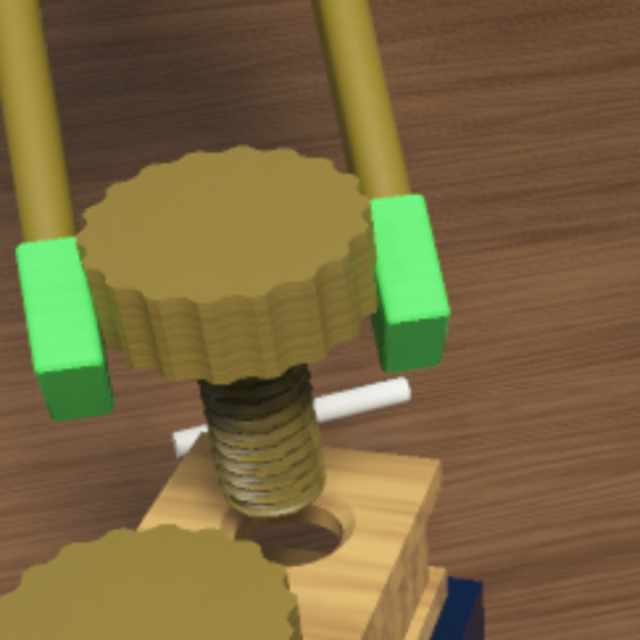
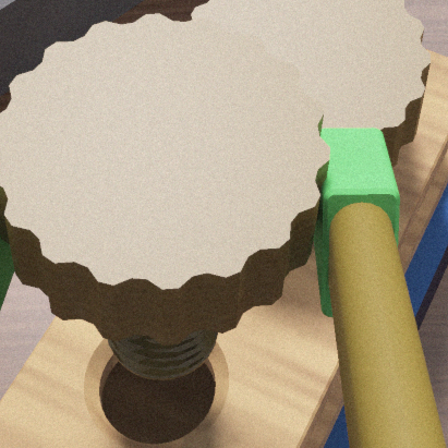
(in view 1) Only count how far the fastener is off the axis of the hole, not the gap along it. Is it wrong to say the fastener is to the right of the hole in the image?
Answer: Yes

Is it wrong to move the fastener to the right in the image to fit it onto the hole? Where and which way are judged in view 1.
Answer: No

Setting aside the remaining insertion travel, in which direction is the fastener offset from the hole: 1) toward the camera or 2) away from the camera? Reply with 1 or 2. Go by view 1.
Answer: 1

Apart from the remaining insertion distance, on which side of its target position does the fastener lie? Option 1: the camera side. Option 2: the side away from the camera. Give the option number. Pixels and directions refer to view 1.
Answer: 1

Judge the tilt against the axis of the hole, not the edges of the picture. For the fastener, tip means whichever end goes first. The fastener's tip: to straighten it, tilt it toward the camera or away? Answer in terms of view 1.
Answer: Toward, by 4°.

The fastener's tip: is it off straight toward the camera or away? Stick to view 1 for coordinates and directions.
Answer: Away, by 4°.

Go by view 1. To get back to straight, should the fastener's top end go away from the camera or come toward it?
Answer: Away

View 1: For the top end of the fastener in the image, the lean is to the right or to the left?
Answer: left

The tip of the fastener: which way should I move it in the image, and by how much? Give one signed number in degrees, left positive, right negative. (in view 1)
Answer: 3°
